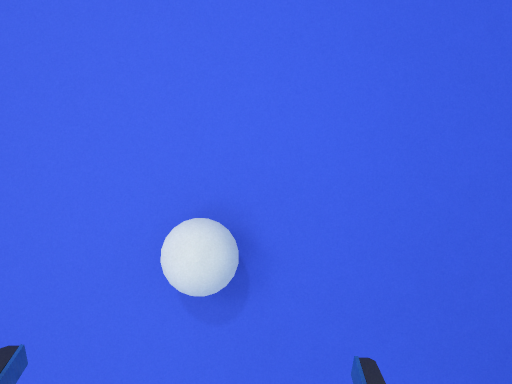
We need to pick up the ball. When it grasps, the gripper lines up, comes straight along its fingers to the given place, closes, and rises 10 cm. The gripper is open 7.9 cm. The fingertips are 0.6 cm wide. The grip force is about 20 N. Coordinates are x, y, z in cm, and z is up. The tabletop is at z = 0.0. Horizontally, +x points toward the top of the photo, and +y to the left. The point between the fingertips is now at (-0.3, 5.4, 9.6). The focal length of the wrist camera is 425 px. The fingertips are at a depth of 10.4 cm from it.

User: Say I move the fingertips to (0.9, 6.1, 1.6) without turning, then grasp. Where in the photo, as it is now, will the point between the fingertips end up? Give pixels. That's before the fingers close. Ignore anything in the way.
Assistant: (194, 279)

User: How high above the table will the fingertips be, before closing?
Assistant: 1.6 cm

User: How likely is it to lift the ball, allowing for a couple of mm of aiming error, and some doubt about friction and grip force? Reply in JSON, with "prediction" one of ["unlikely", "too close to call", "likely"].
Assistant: {"prediction": "too close to call"}

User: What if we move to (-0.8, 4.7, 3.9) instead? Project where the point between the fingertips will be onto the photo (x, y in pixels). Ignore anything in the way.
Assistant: (225, 332)

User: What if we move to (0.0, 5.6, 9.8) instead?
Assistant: (181, 348)

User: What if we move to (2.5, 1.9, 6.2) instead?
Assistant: (308, 244)

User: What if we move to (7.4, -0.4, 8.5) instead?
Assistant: (396, 76)
